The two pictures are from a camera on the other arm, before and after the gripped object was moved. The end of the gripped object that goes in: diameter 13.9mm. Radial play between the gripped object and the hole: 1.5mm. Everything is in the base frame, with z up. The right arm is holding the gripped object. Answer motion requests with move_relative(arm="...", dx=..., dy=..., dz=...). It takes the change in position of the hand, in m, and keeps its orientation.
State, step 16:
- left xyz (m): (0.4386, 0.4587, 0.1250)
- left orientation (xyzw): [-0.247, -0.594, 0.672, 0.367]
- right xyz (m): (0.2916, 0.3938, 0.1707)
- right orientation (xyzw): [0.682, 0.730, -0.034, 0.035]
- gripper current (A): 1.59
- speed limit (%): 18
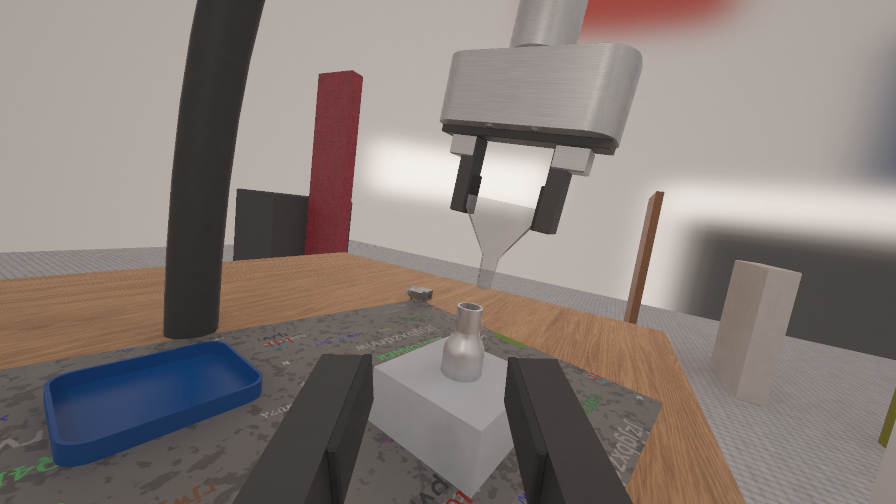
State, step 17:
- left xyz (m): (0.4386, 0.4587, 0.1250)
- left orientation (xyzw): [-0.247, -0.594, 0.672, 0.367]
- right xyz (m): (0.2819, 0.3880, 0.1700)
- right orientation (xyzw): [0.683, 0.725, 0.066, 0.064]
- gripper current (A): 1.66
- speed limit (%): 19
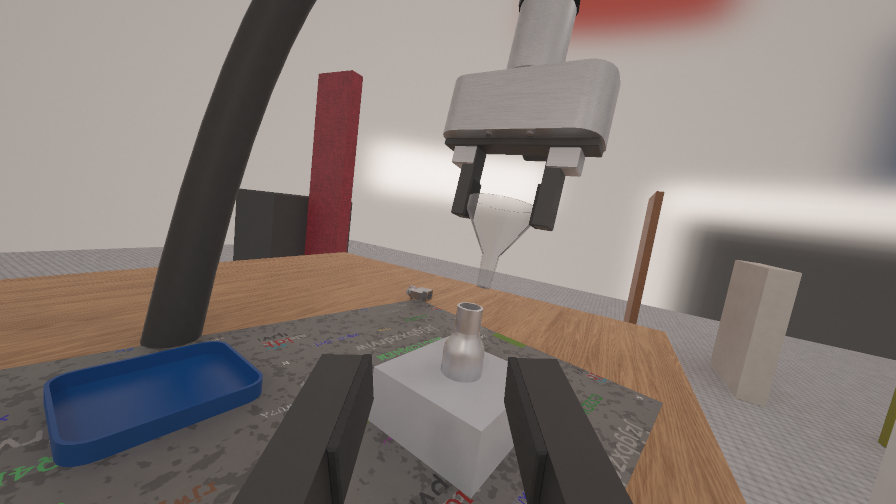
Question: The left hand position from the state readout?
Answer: (0.4386, 0.4587, 0.1250)
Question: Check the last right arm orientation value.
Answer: [0.683, 0.725, 0.066, 0.064]
